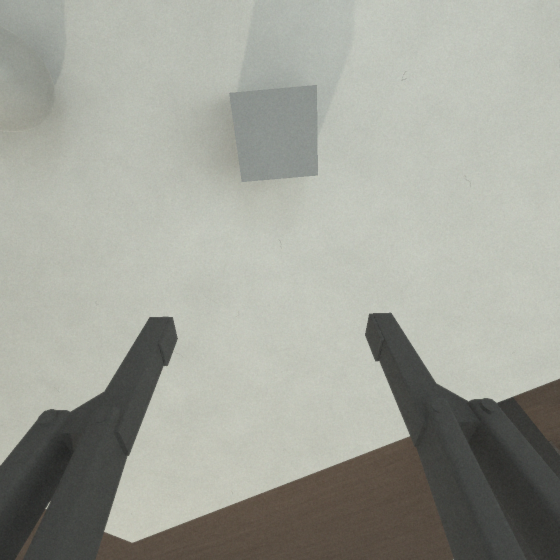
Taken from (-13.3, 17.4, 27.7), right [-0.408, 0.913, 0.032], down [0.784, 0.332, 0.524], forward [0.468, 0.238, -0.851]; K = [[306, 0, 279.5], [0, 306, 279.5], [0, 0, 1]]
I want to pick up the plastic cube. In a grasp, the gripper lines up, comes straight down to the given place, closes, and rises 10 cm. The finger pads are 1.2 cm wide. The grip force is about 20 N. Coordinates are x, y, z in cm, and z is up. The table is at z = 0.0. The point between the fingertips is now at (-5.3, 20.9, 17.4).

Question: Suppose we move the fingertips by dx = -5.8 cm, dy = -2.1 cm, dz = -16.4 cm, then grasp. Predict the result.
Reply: It's held firmly, and lifts cleanly.

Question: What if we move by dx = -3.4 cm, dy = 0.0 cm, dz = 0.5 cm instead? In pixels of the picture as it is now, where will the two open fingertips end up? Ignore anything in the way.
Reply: (195, 271) and (419, 268)

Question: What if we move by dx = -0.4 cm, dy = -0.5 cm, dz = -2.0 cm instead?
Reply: (177, 290) and (350, 287)

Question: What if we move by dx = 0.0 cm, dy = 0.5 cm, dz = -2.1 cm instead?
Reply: (196, 302) and (363, 299)

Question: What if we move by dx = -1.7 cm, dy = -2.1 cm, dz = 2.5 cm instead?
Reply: (101, 322) and (360, 317)

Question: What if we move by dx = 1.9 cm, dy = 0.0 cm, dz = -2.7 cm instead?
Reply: (179, 319) and (333, 317)

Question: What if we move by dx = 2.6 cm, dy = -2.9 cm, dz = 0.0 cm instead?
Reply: (96, 349) and (281, 345)
